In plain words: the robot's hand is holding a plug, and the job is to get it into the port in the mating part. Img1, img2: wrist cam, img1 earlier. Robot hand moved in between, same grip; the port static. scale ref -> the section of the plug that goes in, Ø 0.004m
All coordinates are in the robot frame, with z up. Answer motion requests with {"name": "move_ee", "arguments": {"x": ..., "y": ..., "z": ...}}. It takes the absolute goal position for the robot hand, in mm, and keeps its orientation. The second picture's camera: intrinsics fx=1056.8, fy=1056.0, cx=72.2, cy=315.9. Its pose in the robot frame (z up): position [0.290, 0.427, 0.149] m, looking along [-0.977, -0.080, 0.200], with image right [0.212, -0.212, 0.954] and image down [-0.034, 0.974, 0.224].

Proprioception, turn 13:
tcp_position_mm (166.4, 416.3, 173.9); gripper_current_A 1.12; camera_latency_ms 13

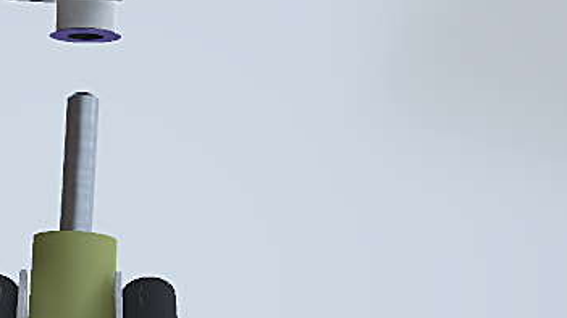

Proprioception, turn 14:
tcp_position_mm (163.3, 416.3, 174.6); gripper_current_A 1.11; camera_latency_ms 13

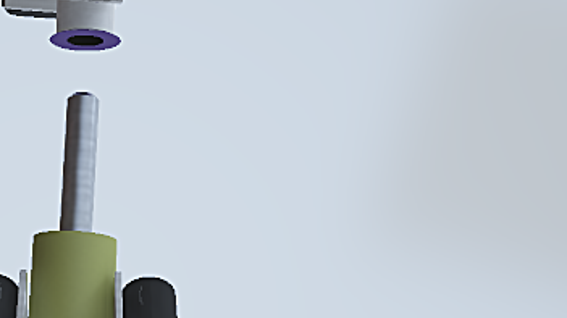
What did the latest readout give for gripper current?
1.11 A
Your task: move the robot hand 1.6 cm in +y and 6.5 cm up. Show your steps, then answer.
Now at (163.3, 416.3, 174.6)
Move by (0.0, 16.0, 65.0)
x: 163.3 + 0.0 = 163.3
y: 416.3 + 16.0 = 432.3
z: 174.6 + 65.0 = 239.6
Answer: {"name": "move_ee", "arguments": {"x": 163.3, "y": 432.3, "z": 239.6}}
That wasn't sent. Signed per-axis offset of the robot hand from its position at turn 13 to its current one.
(-3.1, 0.0, 0.7)
